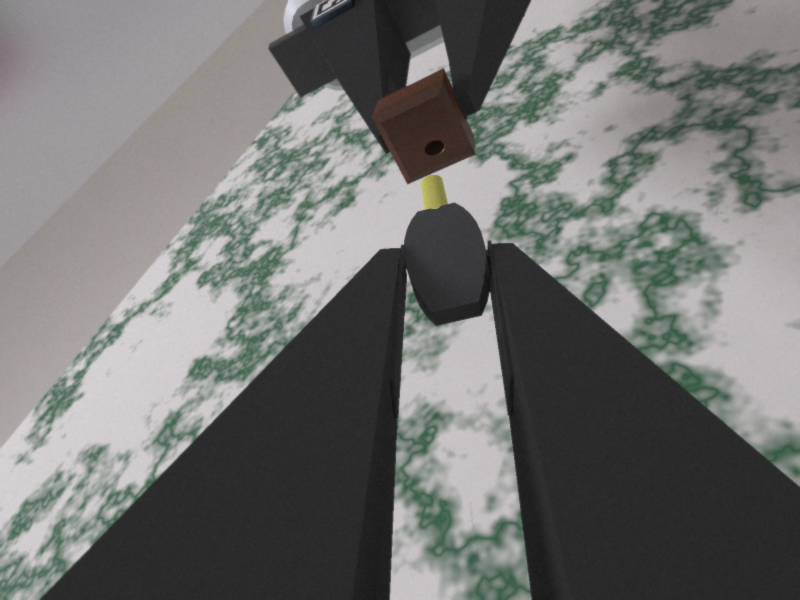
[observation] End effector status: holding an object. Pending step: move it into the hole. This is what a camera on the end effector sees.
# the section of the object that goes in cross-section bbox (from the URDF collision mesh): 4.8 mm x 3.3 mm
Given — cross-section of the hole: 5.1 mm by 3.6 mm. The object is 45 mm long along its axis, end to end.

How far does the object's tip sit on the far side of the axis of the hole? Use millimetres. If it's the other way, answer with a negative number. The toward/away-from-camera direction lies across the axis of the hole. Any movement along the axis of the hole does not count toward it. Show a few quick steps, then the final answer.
Tip at [431, 181], hole at [434, 148]
Gap along the axis ≈ 26.1 mm
Pushed straight in, it lands at [435, 140]
Its miss has a component of 8.2 px nearer to the camera
Scale that way ≈ 3.87 px/mm
Offset = 8.2 / 3.87 = 2.1 mm
Answer: -2.1
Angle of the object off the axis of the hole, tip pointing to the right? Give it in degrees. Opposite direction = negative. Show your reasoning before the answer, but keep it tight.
Tip at [431, 181]
30 mm back along its center line: [446, 260]
If it were straight, that would be at [425, 250]
The difference has a component of 22.1 px to the right
At about 5.73 px/mm, that's 22.1 / 5.73 = 3.9 mm
Its tail end leans asin(3.9 / 30) = 7° that way, so its tip points to the left
Answer: -7
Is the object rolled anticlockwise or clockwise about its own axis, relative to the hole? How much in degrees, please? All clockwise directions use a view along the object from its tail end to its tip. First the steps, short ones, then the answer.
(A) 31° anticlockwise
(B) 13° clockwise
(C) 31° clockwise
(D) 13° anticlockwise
Across its tip, its midline runs from [420, 184] to [442, 179]
Matched to the hole, that would run from [421, 186] to [441, 177]
So it's rolled about 13° clockwise
Answer: B
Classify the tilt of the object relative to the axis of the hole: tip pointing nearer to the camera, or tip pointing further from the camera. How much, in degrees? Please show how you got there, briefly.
Tip at [431, 181]
30 mm back along its center line: [446, 260]
If it were straight, that would be at [425, 250]
The difference has a component of 8.9 px further from the camera
At about 4.97 px/mm, that's 8.9 / 4.97 = 1.8 mm
Its tail end leans asin(1.8 / 30) = 3° that way, so its tip points nearer to the camera
Answer: Nearer, 3°
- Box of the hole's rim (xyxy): [424, 140, 444, 155]
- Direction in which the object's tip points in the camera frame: [-0.05, -0.61, 0.79]
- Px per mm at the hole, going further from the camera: 3.8
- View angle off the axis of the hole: 20°
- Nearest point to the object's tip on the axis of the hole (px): [430, 190]
